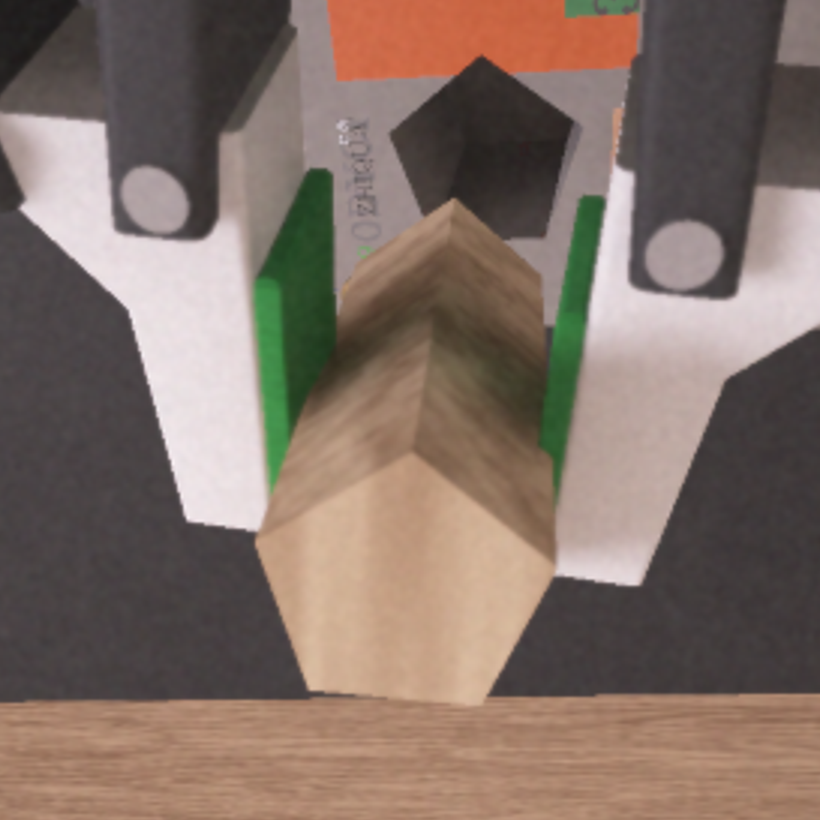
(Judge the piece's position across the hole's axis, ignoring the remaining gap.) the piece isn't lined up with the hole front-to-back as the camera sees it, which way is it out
back, away from the camera
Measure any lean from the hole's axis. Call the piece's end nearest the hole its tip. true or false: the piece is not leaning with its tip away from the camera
false
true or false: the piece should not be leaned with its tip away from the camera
true
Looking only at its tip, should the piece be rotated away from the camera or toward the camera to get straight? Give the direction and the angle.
Toward the camera, 15°
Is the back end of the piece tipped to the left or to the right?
right
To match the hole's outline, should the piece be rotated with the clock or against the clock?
against
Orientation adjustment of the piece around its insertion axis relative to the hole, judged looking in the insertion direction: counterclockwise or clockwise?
counterclockwise
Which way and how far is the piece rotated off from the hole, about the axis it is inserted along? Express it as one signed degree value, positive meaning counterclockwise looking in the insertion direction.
-7°
